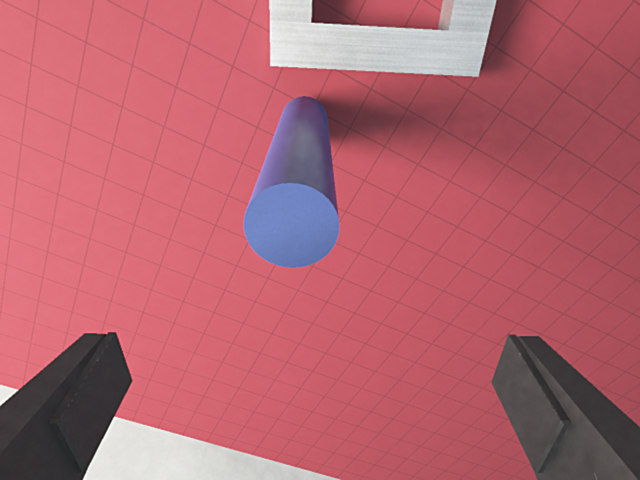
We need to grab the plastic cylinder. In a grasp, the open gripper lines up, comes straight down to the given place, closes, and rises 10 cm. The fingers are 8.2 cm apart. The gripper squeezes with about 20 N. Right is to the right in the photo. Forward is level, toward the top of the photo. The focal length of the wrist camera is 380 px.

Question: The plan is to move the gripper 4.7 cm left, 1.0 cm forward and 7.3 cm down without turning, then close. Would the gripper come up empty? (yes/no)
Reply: yes

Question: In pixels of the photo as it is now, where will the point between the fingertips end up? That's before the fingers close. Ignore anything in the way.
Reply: [189, 188]

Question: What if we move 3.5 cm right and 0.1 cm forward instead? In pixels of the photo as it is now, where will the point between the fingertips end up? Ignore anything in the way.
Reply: [474, 353]

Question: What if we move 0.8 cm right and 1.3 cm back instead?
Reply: [347, 396]

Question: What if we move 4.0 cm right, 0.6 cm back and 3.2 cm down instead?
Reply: [446, 290]

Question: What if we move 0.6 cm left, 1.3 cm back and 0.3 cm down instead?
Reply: [288, 387]

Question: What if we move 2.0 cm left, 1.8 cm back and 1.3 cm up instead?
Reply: [220, 467]

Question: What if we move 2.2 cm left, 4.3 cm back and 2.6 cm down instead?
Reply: [248, 391]

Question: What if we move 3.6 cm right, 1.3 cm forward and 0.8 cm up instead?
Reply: [505, 341]
